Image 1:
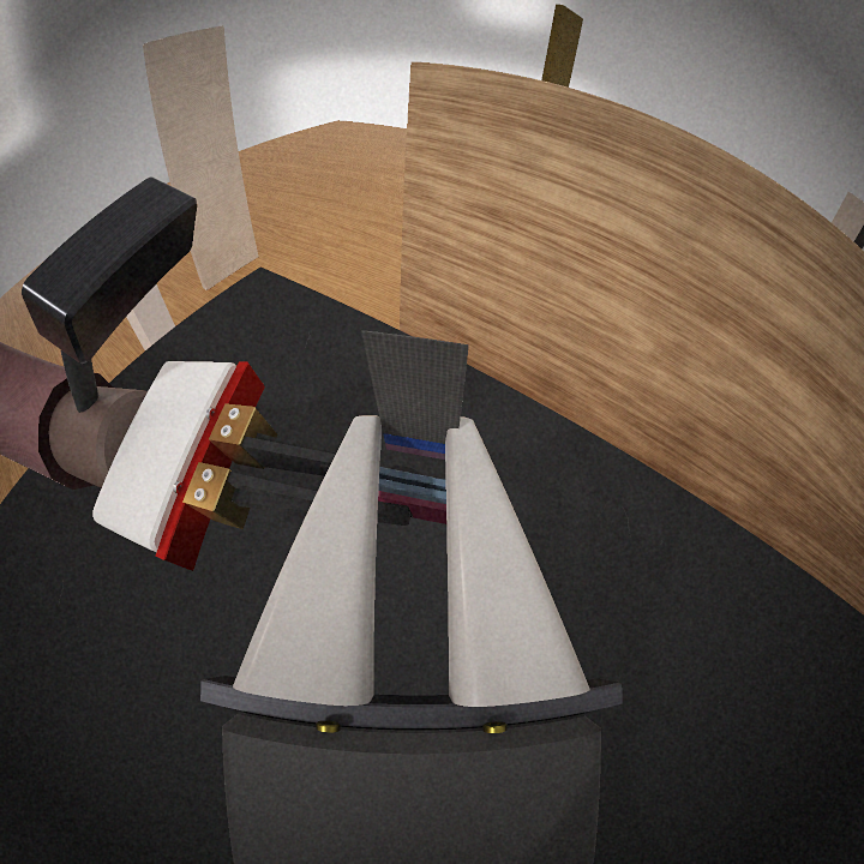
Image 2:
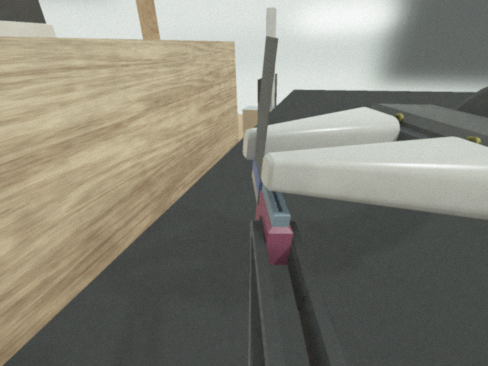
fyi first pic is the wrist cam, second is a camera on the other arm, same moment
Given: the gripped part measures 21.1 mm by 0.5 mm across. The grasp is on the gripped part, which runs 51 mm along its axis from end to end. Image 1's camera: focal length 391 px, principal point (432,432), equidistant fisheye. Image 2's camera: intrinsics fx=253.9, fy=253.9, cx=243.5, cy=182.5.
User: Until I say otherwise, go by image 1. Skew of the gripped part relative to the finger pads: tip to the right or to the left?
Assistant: right

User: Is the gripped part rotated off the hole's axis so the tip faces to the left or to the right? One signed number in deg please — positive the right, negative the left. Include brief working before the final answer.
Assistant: Tip at (420,454)
50 mm back along its center line: (414,342)
If it were straight, that would be at (427,343)
The difference has a component of 13.3 px to the left
At about 5.18 px/mm, that's 13.3 / 5.18 = 2.6 mm
Its rear end leans asin(2.6 / 50) = 3° that way, so its tip points to the right
Answer: 3

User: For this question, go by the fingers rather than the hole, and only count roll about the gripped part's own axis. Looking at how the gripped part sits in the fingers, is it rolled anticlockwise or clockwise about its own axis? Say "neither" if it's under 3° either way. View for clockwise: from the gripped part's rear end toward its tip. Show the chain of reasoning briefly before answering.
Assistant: Across its tip, its midline runs from (388,448) to (453,460)
Square in the fingers, that would run from (387,454) to (454,454)
So it's rolled about 11° clockwise
Answer: clockwise

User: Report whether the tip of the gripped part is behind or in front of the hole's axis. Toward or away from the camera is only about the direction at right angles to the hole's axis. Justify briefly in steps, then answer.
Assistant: Image 1: tip at (420,454), hole at (412,482)
Image 2: tip at (254,188), hole at (275,195)
Let g be the gap along the axis, d the offset away from image 1's camera, and s the offset to the right in image 1
s ≈ 2.2 mm
In image 1 it looks 8.4 mm out along the axis: 0.36 g + 0.93 d - 0.02 s = 8.4
In image 2 it looks 1.5 mm out along the axis: 0.87 g - 0.2 d + 0.46 s = 1.5
Solving: g = 2.4 mm, d = 8.1 mm
Answer: behind

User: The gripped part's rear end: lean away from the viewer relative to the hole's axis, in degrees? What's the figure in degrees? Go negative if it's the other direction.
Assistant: 0

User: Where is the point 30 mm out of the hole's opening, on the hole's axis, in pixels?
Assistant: (413,435)

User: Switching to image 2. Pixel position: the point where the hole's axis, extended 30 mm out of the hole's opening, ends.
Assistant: (286,119)

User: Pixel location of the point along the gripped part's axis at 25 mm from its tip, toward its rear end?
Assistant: (261,126)

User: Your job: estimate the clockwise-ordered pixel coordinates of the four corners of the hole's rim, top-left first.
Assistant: (269,182), (272,182), (283,211), (279,211)

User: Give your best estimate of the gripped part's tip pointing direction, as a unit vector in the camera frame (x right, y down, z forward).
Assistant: [-0.07, 0.85, 0.51]

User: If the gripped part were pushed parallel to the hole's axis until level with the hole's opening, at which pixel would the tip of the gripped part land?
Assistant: (254,194)

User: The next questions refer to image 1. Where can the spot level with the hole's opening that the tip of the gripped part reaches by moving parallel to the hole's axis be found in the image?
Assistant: (420,458)
